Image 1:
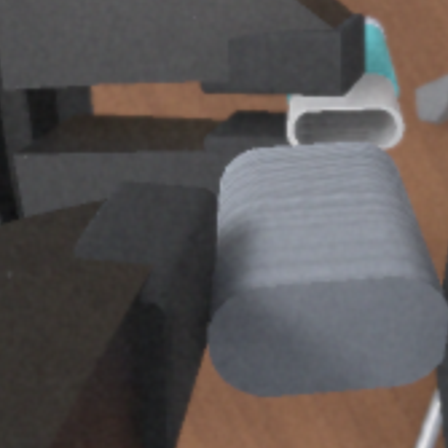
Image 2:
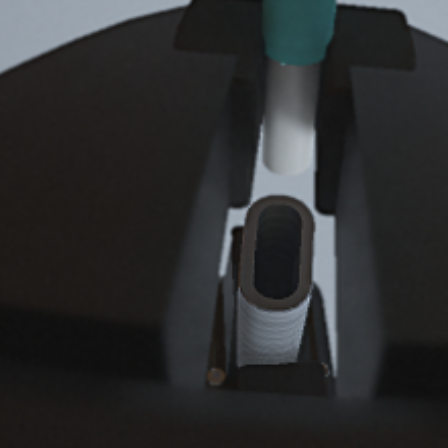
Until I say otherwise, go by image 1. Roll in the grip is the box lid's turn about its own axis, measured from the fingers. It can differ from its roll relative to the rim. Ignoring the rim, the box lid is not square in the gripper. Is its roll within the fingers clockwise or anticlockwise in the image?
Anticlockwise
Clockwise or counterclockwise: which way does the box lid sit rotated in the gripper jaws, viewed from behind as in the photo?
Counterclockwise
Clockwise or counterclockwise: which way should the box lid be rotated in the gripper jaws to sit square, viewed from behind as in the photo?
Clockwise
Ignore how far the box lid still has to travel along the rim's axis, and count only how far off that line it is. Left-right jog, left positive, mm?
-4.7 mm
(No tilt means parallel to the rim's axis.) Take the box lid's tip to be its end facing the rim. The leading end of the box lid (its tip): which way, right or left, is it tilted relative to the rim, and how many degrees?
Left, 4°
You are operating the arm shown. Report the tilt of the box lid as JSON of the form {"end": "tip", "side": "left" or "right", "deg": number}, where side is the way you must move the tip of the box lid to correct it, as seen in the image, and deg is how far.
{"end": "tip", "side": "right", "deg": 4}
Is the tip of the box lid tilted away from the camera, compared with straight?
No
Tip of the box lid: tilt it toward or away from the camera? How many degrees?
Away, 2°
